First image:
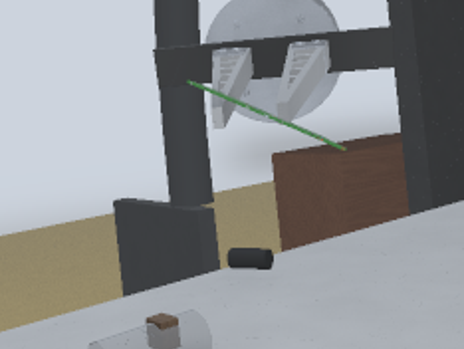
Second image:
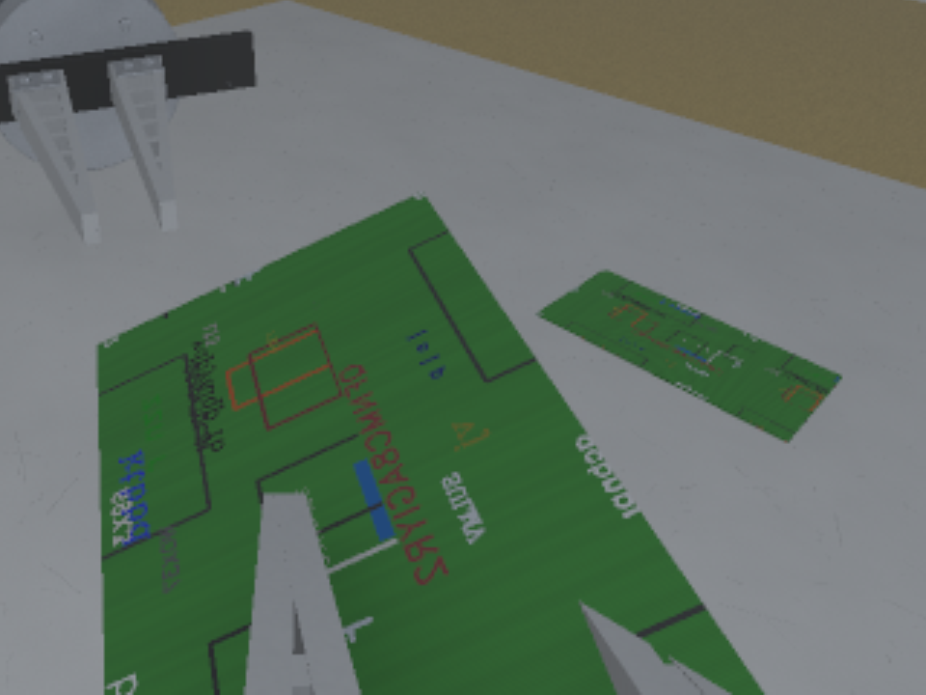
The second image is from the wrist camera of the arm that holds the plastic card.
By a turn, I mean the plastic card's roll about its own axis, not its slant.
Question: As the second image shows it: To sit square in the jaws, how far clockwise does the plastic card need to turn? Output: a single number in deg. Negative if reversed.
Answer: 28

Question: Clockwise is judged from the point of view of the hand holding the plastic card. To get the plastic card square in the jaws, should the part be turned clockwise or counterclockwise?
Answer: clockwise

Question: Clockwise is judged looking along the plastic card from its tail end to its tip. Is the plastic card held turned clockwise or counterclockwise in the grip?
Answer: counterclockwise

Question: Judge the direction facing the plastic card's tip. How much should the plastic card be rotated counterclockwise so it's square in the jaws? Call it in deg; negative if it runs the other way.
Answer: 28
